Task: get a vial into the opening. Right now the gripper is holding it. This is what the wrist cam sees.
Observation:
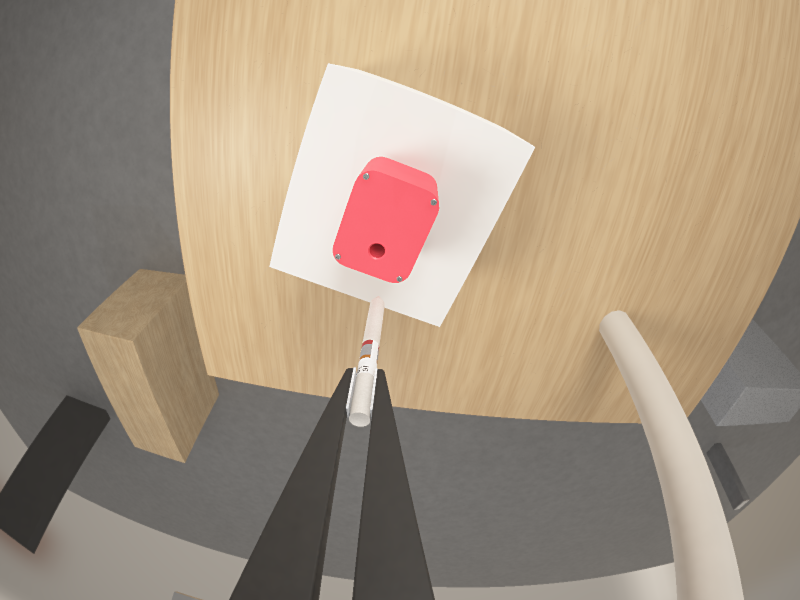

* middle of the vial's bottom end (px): (378, 297)
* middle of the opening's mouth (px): (377, 251)
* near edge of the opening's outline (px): (378, 244)
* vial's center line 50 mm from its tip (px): (370, 349)
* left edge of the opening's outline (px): (369, 249)
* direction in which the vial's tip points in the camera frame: [0.01, -0.53, 0.85]
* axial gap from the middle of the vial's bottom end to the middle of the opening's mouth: 32.2 mm
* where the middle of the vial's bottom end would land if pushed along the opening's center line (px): (383, 272)
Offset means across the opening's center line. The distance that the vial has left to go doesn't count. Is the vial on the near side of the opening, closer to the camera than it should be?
No
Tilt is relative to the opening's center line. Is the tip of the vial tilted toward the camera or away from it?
away
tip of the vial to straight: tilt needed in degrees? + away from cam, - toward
-1.7°
